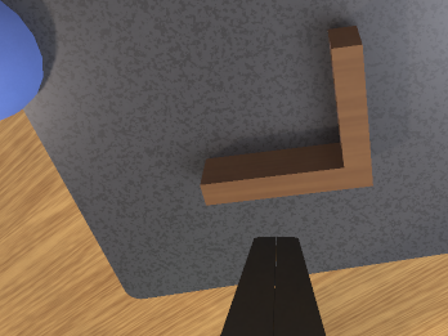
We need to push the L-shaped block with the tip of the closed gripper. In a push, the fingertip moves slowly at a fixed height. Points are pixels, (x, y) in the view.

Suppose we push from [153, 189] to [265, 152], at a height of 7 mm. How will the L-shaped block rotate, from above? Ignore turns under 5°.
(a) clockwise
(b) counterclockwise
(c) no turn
c
